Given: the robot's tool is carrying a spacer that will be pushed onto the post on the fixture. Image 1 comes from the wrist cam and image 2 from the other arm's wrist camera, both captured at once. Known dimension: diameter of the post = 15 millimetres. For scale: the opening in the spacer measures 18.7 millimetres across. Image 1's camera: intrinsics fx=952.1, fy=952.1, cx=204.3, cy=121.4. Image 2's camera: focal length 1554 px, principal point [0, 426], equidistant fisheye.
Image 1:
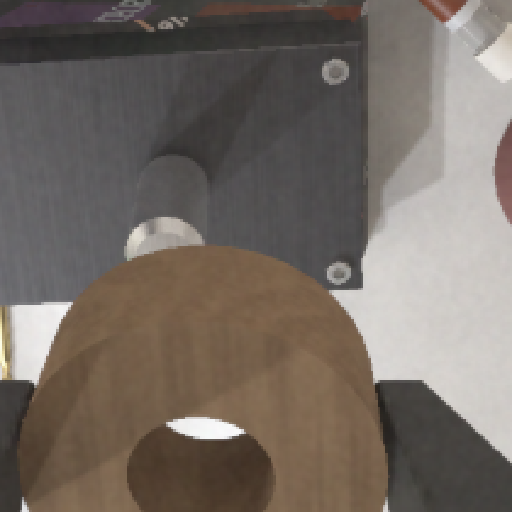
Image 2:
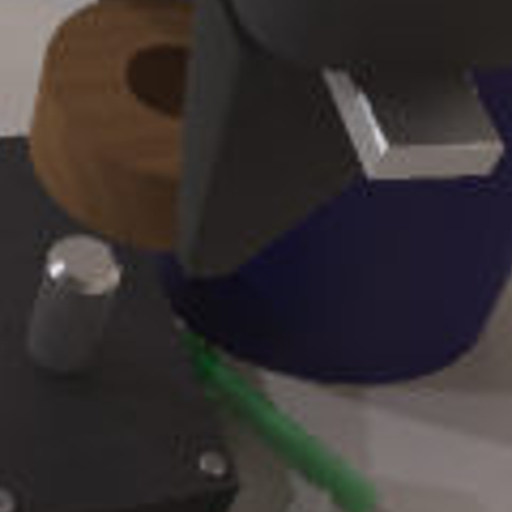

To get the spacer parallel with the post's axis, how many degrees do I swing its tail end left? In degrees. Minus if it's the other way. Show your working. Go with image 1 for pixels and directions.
Leading end at [209, 386]
10 mm back along its center line: [204, 434]
If it were straight, that would be at [207, 434]
The difference has a component of 3.2 px left
At about 7.51 px/mm, that's 3.2 / 7.51 = 0.4 mm
Its tail end leans asin(0.4 / 10) = 2° that way, so its leading end points right
So: -2
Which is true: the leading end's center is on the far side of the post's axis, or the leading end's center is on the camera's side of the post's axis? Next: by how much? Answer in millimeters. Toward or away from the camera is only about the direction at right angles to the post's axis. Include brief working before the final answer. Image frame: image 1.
Image 1: leading end at [209, 386], post at [165, 258]
Image 2: leading end at [156, 155], post at [86, 258]
Let g be the gap along the axis, d the offset away from image 1's camera, and s the offset to the right in image 1
s ≈ 8.5 mm
In image 1 it looks 17.3 mm out along the axis: 0.5 g + 0.86 d - 0.04 s = 17.3
In image 2 it looks 21.4 mm out along the axis: 0.64 g - 0.3 d - 0.71 s = 21.4
Solving: g = 41.2 mm, d = -3.5 mm
So: camera's side, 3.5 mm
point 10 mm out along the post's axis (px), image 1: [161, 287]
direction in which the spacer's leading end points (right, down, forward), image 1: [0.06, -0.37, 0.93]
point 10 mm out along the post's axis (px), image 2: [95, 227]
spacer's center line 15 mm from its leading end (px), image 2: [174, 95]
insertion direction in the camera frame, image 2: [-0.14, 0.52, 0.84]
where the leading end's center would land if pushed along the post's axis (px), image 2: [111, 292]
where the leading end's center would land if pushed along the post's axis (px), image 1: [212, 244]
